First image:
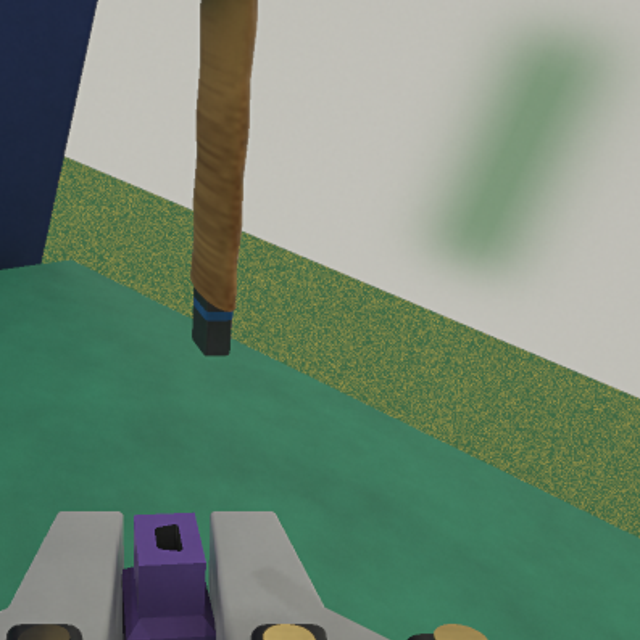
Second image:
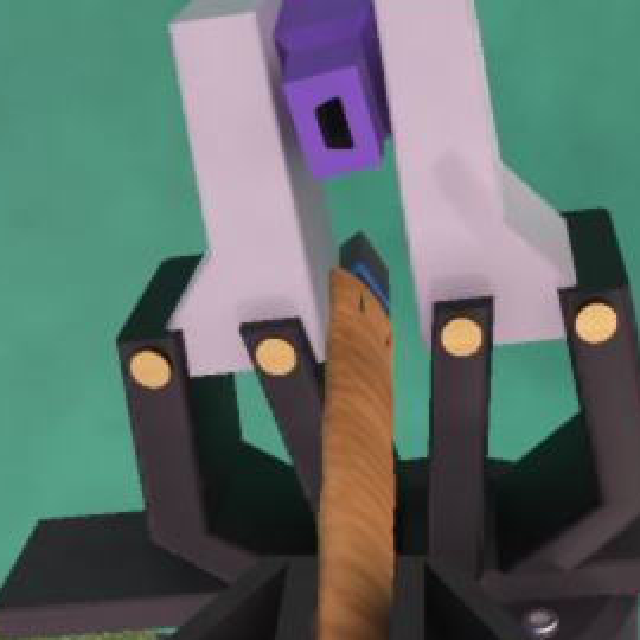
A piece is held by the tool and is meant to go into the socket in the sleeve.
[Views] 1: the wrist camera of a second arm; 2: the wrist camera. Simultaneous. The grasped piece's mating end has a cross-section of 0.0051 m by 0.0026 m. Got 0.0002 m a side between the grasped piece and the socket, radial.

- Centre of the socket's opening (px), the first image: (168, 537)
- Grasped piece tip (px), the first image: (209, 345)
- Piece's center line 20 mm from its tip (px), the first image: (220, 151)
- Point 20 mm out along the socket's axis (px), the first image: (171, 382)
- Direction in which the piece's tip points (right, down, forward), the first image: [-0.02, 0.83, 0.56]
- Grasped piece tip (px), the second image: (362, 256)
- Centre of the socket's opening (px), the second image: (333, 125)
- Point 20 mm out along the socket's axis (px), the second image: (320, 226)
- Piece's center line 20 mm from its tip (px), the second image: (360, 435)
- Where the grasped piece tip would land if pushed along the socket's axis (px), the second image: (372, 128)
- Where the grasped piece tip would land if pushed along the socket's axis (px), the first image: (201, 542)

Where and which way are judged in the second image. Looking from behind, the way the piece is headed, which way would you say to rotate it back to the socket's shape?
Clockwise.

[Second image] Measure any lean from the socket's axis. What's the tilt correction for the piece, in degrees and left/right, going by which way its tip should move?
3° right

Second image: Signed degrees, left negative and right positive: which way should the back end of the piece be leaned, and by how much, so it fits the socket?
-3°

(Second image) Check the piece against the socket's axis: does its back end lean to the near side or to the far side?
Far side

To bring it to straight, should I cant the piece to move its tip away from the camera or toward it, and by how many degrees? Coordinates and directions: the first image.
Tip toward the camera, 10°

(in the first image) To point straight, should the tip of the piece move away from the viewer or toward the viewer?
toward

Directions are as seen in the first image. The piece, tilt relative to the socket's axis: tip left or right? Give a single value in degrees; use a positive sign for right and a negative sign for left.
0
